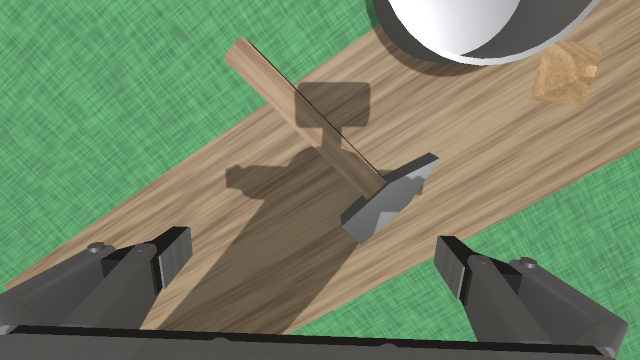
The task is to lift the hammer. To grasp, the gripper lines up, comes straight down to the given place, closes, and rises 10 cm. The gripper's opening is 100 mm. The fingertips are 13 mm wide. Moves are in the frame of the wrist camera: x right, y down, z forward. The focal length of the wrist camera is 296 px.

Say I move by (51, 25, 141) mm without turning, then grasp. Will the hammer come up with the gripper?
No

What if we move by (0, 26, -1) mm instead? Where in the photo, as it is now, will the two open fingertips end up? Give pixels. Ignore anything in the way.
(190, 306) and (436, 315)

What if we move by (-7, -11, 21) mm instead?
(196, 209) and (404, 216)

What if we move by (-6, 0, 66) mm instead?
(227, 219) and (385, 225)

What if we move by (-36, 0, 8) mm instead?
(115, 237) and (344, 245)

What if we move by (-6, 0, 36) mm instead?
(209, 227) and (397, 233)

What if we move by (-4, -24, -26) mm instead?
(144, 184) and (453, 195)

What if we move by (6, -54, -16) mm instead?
(189, 98) and (469, 107)

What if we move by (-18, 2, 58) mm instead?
(203, 224) and (368, 230)
